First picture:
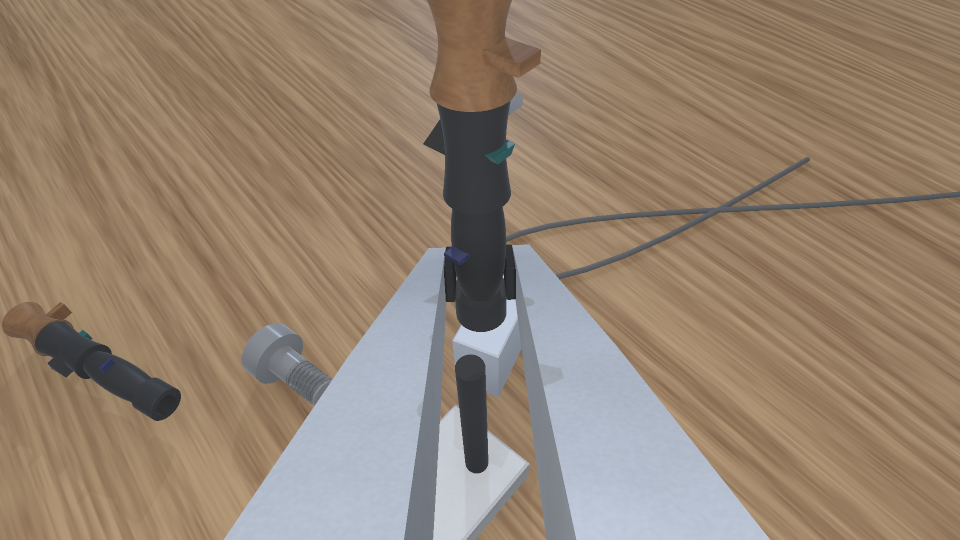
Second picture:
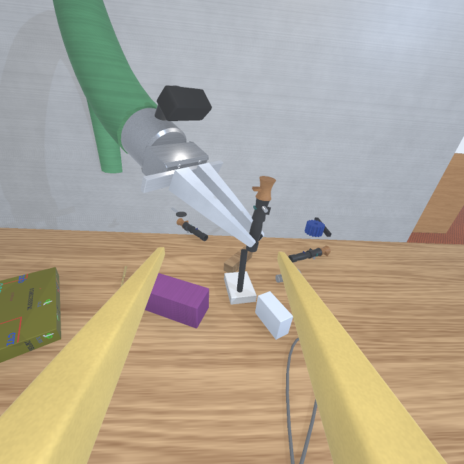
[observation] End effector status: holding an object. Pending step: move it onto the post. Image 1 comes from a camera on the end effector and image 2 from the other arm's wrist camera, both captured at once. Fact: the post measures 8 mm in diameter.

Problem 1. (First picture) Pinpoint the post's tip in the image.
(470, 367)
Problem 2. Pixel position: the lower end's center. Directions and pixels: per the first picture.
(481, 312)
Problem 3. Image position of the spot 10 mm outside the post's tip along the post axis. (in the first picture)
(468, 347)
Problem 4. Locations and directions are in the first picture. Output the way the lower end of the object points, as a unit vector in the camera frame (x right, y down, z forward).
[0.03, 0.70, 0.72]
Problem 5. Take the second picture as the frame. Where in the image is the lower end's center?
(251, 248)
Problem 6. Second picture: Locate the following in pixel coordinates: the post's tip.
(244, 250)
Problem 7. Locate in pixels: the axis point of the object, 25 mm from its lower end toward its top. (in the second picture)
(255, 230)
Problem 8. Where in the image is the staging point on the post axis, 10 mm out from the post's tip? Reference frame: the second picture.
(245, 243)
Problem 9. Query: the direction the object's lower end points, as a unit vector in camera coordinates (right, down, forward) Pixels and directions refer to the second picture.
[-0.14, 0.84, 0.53]
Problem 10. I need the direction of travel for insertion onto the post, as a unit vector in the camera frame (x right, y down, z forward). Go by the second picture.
[-0.07, 0.87, 0.49]
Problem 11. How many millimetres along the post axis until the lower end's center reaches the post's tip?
9.3 mm
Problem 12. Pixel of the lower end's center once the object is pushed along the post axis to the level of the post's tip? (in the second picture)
(250, 255)
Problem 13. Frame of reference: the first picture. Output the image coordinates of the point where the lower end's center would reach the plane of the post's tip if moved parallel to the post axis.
(482, 332)
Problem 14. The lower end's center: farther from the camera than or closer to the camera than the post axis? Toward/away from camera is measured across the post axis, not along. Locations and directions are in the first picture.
Farther
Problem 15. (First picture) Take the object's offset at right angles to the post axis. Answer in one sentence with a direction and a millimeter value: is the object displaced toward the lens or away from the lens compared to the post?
It is displaced 10.7 mm away from the lens.
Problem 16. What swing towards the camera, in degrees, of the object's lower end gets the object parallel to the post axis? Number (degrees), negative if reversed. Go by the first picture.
-5
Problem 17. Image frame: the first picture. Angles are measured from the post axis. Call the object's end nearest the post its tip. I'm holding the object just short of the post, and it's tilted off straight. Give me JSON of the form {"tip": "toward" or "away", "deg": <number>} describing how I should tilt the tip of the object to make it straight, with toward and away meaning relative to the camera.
{"tip": "away", "deg": 5}
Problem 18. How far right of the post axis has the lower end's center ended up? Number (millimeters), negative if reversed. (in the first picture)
+3.7
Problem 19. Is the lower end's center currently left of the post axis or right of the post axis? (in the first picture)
Right
